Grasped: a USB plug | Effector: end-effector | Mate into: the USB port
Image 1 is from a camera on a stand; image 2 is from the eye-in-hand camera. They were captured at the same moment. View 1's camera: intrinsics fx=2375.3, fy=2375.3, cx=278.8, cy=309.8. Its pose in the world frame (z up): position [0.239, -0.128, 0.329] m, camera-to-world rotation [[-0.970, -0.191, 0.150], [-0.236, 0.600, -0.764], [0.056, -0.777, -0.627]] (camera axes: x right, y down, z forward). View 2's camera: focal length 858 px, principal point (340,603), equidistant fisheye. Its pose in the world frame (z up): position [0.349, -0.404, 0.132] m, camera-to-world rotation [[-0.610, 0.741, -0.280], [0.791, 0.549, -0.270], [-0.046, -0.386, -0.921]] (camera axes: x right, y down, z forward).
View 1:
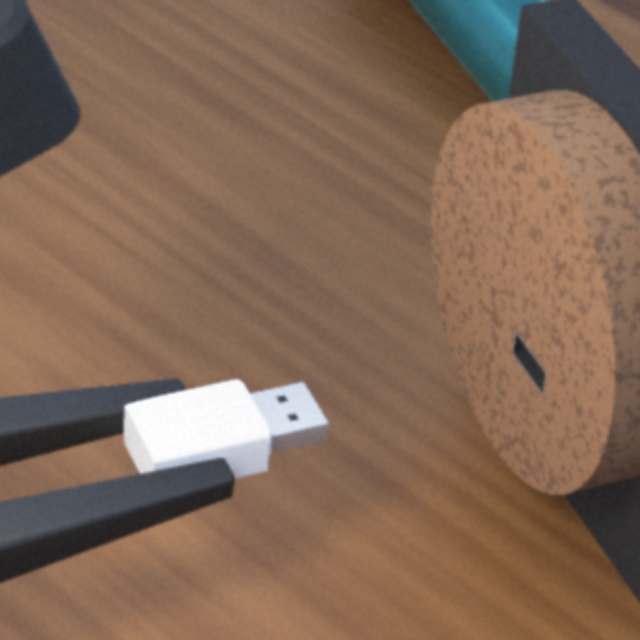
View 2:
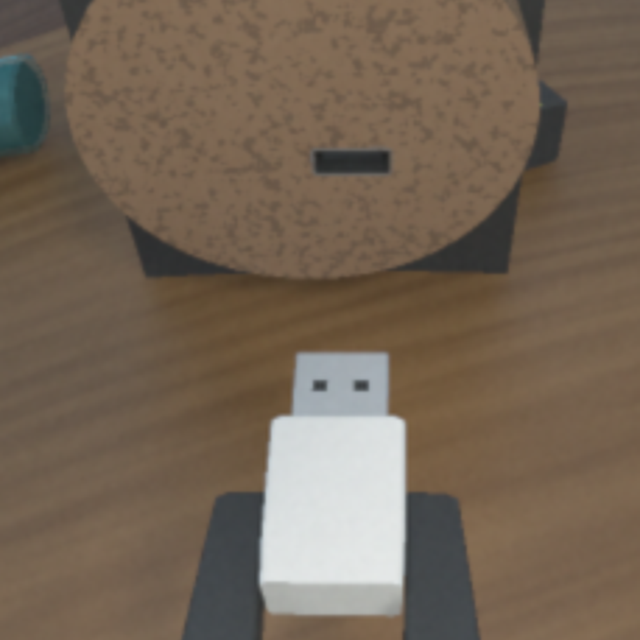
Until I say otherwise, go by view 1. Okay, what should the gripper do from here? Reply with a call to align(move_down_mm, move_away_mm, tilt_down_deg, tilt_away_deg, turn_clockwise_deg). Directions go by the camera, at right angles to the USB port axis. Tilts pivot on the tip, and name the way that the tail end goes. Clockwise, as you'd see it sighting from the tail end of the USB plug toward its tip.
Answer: align(0.1, 0.0, 0, 0, 0)
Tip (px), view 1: (315,410)
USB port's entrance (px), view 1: (529,362)
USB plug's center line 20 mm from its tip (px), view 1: (213,433)
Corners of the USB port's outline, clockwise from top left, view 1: (516,333), (545,373), (542,393), (513,352)
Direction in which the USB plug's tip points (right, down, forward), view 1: [0.93, -0.19, 0.32]
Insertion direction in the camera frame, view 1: [0.93, -0.19, 0.32]
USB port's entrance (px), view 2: (352,161)
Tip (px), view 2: (342,362)
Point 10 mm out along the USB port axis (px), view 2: (350,199)
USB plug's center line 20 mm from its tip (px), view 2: (337,491)
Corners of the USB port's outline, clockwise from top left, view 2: (313,150), (389,150), (389,172), (315,173)
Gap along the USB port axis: 44 mm
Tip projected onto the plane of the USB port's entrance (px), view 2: (351,161)
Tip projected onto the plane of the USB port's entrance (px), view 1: (529,362)
